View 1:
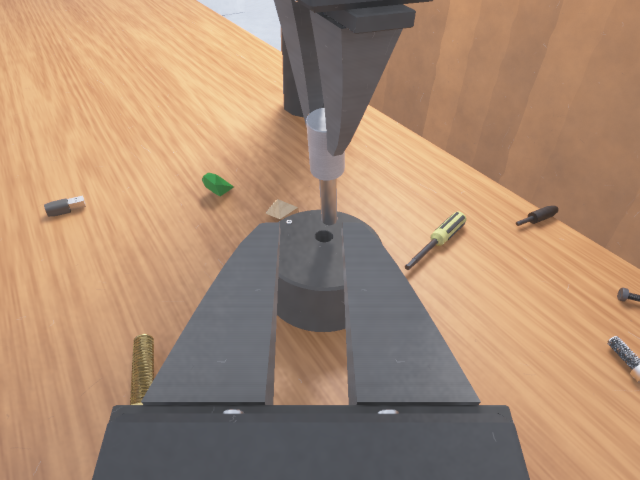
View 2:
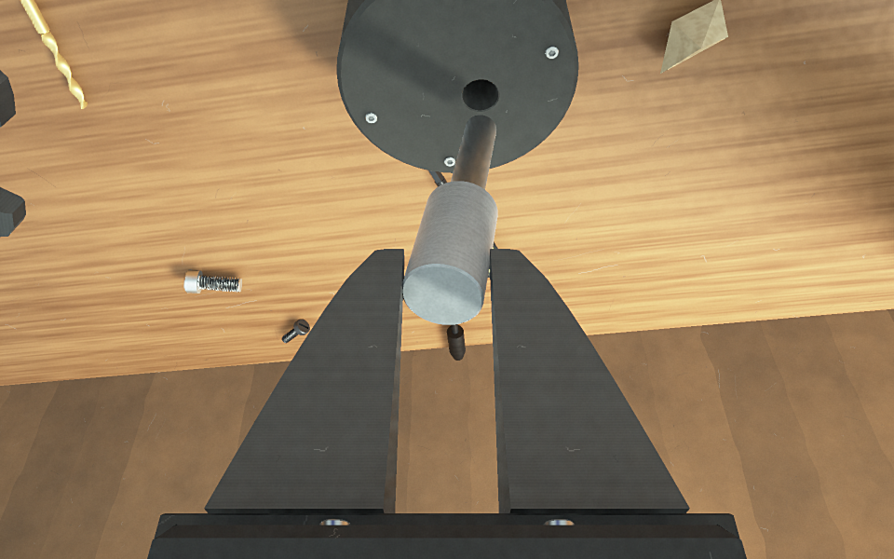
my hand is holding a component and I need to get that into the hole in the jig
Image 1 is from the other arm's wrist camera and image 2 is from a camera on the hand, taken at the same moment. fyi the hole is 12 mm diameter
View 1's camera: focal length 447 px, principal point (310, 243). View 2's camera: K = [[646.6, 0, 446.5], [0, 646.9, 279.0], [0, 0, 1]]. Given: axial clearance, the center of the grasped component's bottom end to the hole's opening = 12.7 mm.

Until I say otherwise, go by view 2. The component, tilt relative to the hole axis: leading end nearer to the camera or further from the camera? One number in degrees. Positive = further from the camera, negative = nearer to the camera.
9

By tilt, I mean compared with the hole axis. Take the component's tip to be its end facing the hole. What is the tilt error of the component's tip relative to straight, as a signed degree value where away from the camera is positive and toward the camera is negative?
+9°

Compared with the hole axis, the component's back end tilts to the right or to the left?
left

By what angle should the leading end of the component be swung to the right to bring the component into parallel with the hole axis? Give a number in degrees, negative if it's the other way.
-8

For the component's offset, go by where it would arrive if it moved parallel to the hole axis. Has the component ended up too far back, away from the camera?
Yes

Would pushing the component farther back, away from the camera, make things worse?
Yes
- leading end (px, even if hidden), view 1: (329, 219)
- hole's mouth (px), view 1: (323, 236)
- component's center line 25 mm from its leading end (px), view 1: (328, 193)
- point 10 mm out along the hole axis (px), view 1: (324, 224)
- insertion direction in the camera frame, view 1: [-0.02, 0.75, 0.66]
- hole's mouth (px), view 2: (480, 95)
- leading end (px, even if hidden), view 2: (481, 128)
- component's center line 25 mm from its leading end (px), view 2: (471, 170)
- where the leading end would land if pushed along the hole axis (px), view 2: (479, 104)
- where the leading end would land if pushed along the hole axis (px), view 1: (328, 234)

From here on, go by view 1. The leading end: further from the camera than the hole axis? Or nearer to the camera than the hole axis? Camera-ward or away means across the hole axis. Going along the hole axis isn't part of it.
further

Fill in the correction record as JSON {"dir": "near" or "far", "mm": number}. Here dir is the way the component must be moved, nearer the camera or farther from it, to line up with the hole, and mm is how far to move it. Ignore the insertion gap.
{"dir": "near", "mm": 1.5}

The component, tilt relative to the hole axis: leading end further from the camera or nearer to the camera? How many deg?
further, 12°
